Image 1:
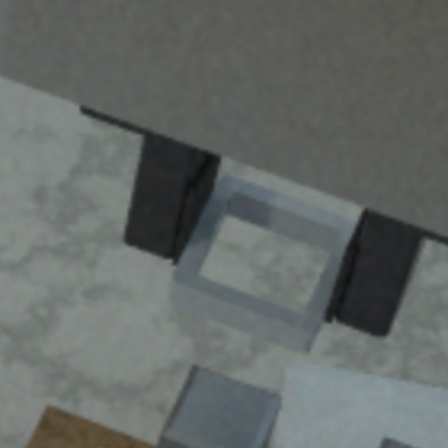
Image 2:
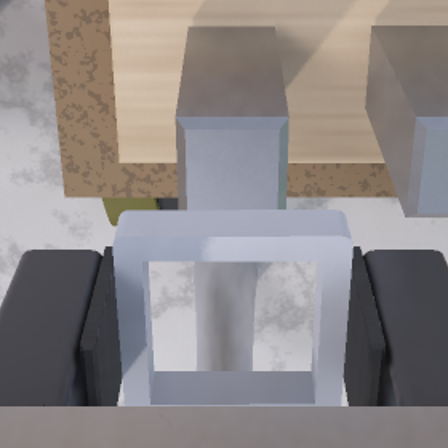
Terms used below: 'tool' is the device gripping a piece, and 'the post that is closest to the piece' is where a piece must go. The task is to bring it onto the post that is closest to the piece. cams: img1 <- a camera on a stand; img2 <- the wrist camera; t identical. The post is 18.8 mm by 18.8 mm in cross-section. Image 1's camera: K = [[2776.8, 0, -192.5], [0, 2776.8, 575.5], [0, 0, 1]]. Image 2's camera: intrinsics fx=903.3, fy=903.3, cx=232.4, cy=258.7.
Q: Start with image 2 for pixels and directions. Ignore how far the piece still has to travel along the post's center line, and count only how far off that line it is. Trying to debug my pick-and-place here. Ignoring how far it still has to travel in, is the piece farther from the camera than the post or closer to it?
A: Closer

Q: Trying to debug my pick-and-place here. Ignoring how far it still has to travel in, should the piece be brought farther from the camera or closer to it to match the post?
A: Farther

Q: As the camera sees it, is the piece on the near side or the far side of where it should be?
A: the near side
